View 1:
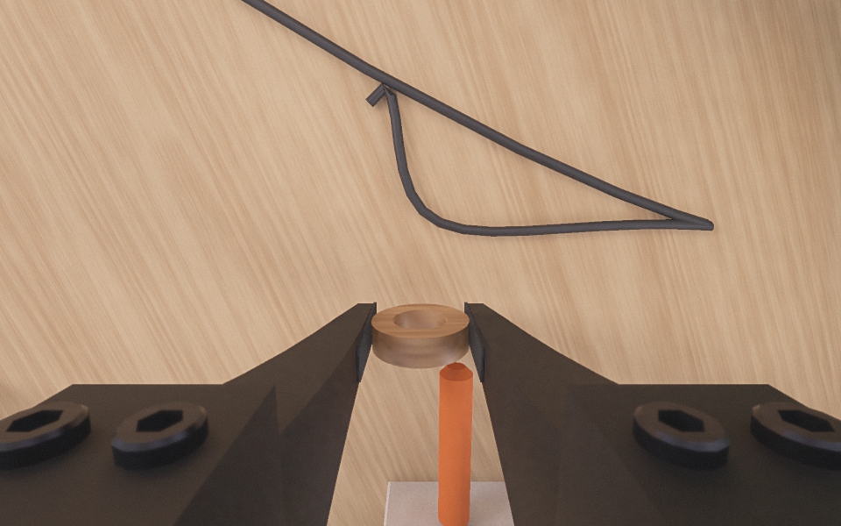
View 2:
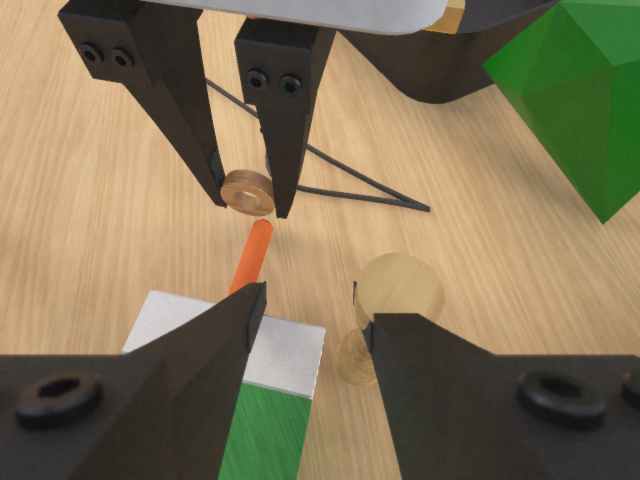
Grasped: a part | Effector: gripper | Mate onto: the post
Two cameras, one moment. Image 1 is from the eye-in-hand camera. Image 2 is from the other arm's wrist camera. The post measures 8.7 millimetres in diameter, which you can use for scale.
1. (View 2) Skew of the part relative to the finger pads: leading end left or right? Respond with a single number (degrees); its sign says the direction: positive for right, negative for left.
1
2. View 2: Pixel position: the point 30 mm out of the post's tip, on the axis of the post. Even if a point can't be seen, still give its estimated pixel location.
[282, 168]
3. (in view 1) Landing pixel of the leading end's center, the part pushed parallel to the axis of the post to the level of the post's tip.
[420, 372]
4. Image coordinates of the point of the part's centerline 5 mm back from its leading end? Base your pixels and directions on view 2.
[250, 191]
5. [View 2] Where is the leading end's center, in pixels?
[247, 201]
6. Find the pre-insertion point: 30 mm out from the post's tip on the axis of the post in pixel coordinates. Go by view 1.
[458, 250]
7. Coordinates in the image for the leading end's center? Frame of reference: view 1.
[420, 346]
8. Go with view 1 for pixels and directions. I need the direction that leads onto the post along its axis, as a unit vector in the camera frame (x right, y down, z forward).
[0.00, 0.98, 0.19]
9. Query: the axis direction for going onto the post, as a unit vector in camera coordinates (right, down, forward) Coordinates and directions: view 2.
[-0.22, 0.85, -0.48]
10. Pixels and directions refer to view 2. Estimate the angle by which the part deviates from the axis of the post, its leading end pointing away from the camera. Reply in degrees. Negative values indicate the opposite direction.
1
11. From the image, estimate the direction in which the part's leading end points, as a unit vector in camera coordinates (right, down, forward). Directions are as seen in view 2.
[-0.20, 0.87, -0.46]
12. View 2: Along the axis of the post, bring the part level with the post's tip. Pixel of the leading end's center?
[242, 213]
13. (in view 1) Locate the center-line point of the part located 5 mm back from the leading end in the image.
[420, 327]
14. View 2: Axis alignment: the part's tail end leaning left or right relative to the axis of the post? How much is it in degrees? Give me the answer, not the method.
1 degree left
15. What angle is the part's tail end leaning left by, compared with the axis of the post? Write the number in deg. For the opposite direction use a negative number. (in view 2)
1
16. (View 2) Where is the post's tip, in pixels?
[264, 222]
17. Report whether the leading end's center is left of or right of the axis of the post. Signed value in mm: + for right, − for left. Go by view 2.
-9.7
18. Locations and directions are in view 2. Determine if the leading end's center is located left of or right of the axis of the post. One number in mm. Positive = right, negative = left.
-9.7
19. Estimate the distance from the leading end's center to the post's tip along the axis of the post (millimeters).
6.6
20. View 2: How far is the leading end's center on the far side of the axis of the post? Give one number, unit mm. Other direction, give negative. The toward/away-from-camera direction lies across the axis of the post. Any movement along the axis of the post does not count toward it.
-0.5
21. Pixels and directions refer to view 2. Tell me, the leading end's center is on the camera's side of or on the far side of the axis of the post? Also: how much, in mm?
0.5 mm to the camera's side
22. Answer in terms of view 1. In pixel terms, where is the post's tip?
[456, 366]
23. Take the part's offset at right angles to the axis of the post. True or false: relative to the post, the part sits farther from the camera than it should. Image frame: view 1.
False
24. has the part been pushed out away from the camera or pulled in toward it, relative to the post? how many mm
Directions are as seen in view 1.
pulled in toward the camera, 3.8 mm
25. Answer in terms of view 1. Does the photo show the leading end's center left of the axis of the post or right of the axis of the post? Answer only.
left
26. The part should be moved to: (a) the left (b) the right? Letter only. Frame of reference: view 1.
b
